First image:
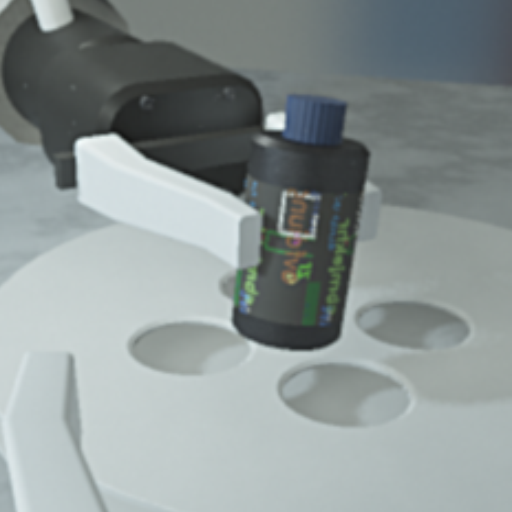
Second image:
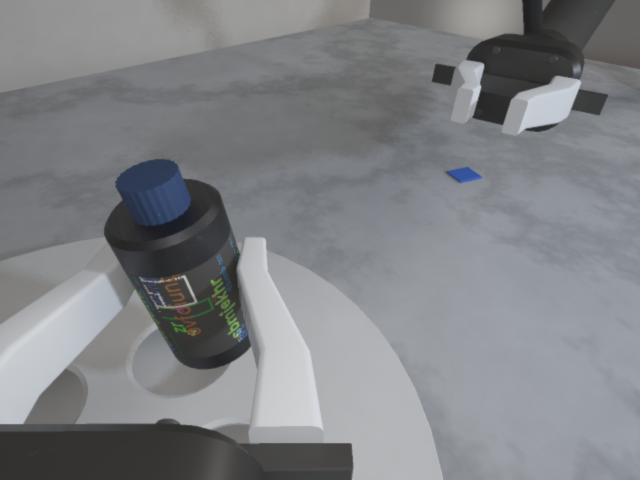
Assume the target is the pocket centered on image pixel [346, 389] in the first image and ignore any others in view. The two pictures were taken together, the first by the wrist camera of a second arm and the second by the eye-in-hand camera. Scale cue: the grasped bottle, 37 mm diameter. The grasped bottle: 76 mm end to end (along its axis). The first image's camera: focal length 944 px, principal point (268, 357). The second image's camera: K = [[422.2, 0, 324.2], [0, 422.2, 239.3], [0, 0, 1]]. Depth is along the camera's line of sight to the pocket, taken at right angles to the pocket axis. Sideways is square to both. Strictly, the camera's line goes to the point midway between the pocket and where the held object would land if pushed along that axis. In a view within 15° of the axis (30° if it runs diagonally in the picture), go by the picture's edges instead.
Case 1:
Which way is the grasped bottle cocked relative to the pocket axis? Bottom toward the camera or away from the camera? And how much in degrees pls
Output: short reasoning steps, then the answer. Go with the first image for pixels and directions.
Bottom at (285, 332)
50 mm back along its center line: (305, 184)
If it were straight, that would be at (291, 188)
The difference has a component of 6.4 px away from the camera
At about 1.02 px/mm, that's 6.4 / 1.02 = 6.3 mm
Its tail end leans asin(6.3 / 50) = 7° that way, so its bottom points toward the camera
So: 7° toward
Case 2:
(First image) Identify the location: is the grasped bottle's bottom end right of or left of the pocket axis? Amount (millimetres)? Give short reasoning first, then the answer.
Bottom at (285, 332), pocket at (346, 389)
Gap along the axis ≈ 23.6 mm
Pushed straight in, it lands at (282, 393)
Its miss has a component of 63.6 px left
Scale that way ≈ 2.89 px/mm
Offset = 63.6 / 2.89 = 22.0 mm
So: 22.0 mm left
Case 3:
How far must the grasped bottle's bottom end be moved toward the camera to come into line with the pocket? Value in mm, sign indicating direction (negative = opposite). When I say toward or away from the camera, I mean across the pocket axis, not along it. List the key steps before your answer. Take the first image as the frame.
The first image: bottom at (285, 332), pocket at (346, 389)
The second image: bottom at (217, 332), pocket at (182, 350)
Let g be the gap along the axis, d the offset away from the first image's camera, and s the offset to the right in the first image
s ≈ -22.0 mm
In the first image it looks 17.3 mm out along the axis: 0.86 g + 0.5 d + 0.02 s = 17.3
In the second image it looks 14.9 mm across the axis (right is positive): -0.89 d - 0.46 s = 14.9
Solving: g = 23.8 mm, d = -5.4 mm
So: -5.4
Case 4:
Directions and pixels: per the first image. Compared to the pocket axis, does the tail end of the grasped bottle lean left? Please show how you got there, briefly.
Bottom at (285, 332)
50 mm back along its center line: (305, 184)
If it were straight, that would be at (291, 188)
The difference has a component of 13.1 px right
At about 3.23 px/mm, that's 13.1 / 3.23 = 4.1 mm
Its tail end leans asin(4.1 / 50) = 5° that way, so its bottom points left
So: no
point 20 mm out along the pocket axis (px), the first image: (350, 339)
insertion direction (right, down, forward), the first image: [-0.03, 0.88, 0.48]
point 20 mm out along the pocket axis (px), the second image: (174, 321)
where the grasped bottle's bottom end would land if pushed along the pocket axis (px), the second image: (224, 367)
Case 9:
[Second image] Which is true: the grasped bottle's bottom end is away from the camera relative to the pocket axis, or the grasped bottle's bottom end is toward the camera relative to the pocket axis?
toward
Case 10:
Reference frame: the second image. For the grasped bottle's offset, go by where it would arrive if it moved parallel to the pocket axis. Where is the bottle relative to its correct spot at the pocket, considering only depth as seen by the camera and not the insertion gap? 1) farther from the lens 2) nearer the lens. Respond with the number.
2
